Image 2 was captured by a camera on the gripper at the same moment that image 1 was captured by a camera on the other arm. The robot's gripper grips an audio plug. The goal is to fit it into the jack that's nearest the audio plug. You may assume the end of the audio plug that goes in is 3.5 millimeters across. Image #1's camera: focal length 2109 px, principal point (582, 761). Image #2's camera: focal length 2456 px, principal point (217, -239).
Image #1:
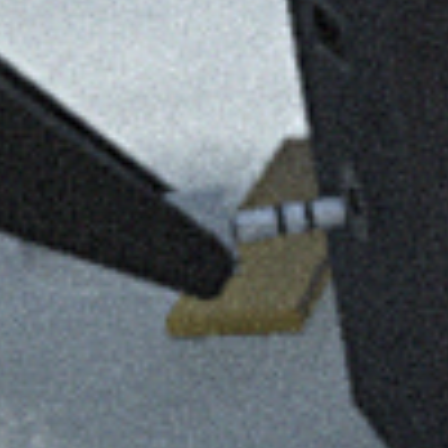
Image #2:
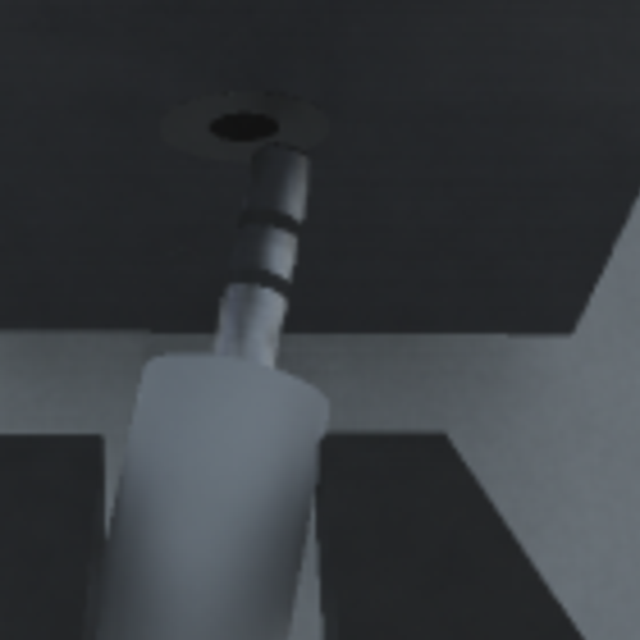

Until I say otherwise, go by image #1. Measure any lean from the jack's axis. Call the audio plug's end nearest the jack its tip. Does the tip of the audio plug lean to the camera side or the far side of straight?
It leans to the camera side, by 11°.

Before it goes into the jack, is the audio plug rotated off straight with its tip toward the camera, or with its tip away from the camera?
It's rotated with its tip toward the camera.

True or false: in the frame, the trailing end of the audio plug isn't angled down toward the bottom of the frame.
True

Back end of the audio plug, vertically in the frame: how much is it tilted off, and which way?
3°, up

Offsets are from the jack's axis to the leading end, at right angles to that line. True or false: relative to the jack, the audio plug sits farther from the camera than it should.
False
